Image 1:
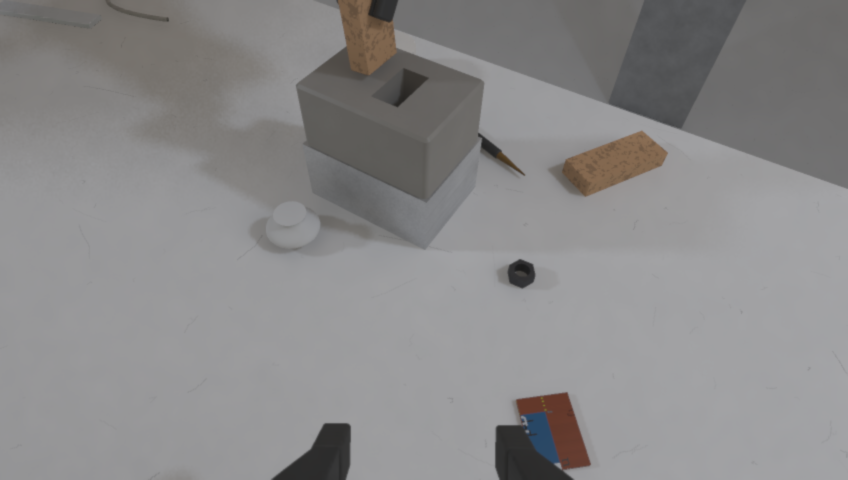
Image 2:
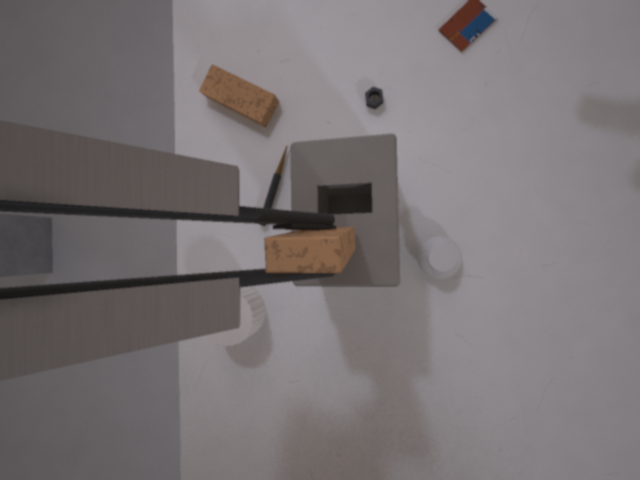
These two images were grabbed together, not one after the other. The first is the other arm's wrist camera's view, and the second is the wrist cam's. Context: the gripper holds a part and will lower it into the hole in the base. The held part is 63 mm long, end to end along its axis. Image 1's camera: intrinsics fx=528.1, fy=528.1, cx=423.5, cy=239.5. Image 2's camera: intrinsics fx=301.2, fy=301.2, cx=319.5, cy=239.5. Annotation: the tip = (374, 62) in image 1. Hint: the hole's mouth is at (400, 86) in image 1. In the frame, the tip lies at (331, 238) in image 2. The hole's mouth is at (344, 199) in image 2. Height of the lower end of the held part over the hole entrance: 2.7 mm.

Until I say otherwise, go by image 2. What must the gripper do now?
Swing the part's tail end 6° toward the top of the picture, pivoting on its tip. Move the part 6.2 mm to the right and 20.2 mm toward the top of the picture. Then push it straight in.

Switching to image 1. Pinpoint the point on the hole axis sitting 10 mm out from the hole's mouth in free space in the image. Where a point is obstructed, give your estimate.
(400, 68)

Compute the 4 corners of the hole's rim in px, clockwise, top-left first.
(370, 96), (403, 67), (429, 77), (397, 107)

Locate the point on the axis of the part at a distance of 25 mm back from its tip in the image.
(367, 13)

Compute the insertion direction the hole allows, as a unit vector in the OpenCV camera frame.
[-0.02, 0.62, 0.78]

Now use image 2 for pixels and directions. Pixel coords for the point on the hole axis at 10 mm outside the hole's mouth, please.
(342, 195)

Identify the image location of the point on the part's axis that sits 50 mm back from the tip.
(310, 250)

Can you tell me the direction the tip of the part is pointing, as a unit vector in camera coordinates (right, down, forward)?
[0.19, -0.09, 0.98]

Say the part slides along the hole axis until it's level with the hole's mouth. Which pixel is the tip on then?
(332, 238)

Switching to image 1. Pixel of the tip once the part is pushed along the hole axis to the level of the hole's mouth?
(374, 67)
